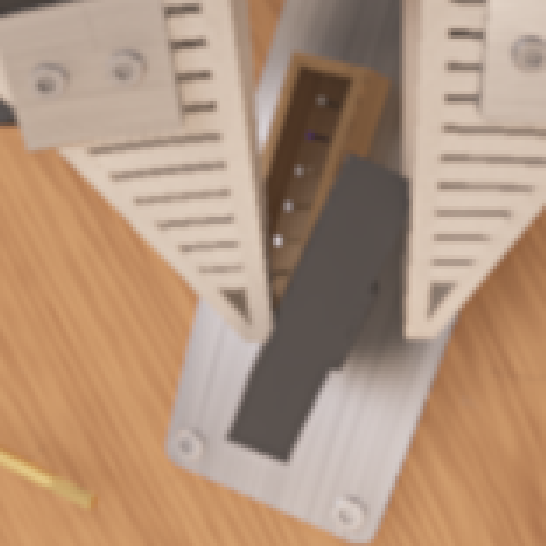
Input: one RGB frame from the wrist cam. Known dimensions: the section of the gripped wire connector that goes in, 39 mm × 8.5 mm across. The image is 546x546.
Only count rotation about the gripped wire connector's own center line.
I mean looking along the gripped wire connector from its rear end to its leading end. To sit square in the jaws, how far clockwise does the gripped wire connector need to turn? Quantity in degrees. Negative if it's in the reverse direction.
-26
